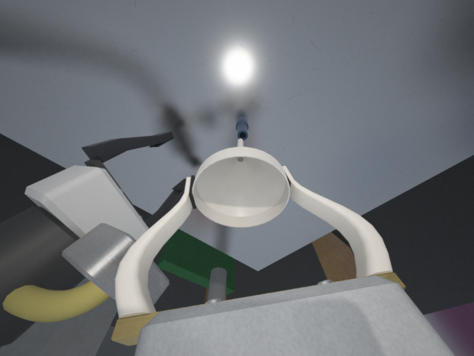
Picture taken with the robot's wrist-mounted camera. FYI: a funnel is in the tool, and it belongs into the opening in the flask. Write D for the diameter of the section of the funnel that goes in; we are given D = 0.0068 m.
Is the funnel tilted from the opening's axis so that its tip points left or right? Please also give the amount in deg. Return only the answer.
1° right
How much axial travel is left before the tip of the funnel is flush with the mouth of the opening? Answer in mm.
Hard to tell at this size: roughly 5 to 26 mm. A closer look would help.
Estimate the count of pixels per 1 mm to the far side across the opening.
0.9
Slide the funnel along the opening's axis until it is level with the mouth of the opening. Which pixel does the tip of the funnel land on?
(240, 135)
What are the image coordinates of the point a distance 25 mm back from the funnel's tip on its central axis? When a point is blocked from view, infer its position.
(240, 152)
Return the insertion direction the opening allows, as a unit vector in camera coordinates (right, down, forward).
[0.01, -0.55, 0.84]
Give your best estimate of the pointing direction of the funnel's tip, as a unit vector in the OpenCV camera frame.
[0.01, -0.60, 0.80]
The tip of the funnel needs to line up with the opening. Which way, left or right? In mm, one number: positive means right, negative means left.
2.7
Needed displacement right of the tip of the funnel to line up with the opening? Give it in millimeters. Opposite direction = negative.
2.7
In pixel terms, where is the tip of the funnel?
(240, 140)
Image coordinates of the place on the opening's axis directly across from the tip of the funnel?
(243, 140)
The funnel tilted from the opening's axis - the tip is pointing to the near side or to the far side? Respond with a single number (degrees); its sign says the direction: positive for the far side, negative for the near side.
-4
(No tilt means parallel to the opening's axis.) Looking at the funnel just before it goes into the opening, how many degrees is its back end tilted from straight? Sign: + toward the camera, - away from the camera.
-4°
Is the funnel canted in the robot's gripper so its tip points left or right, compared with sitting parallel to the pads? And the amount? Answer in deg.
8° right
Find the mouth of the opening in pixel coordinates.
(242, 135)
